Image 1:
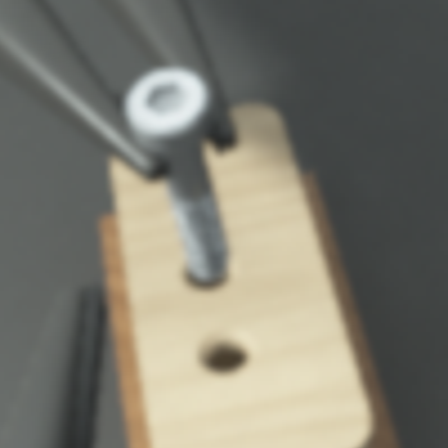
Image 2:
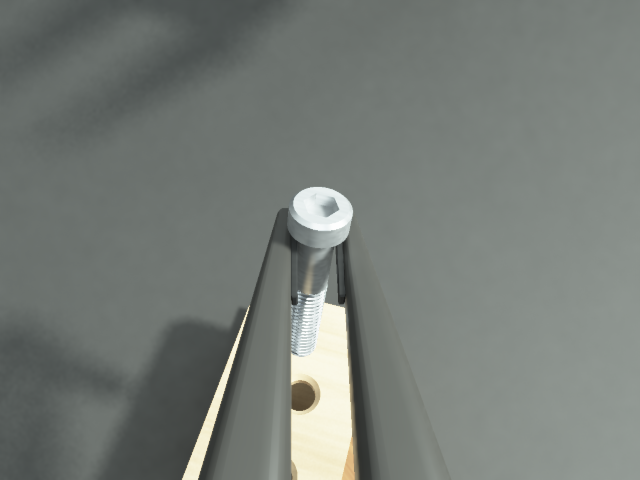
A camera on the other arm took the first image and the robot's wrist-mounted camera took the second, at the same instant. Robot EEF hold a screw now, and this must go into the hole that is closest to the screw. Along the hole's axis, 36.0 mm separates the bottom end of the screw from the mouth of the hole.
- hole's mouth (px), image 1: x=226, y=351
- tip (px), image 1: x=210, y=262
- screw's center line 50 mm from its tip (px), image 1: x=174, y=125
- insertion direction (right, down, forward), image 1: [0.06, 0.64, 0.77]
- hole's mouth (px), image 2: x=299, y=393
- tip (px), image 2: x=300, y=344
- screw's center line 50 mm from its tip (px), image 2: x=317, y=230
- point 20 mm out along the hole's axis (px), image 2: x=299, y=375
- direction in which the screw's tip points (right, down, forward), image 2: [-0.11, 0.70, 0.70]
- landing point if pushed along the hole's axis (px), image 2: x=301, y=381
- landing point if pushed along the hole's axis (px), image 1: x=232, y=364
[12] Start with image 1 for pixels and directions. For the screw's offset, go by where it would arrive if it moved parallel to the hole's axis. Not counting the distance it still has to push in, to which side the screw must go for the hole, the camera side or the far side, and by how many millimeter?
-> To the far side, 4.4 mm.
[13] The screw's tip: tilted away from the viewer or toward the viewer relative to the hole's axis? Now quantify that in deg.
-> away, 13°
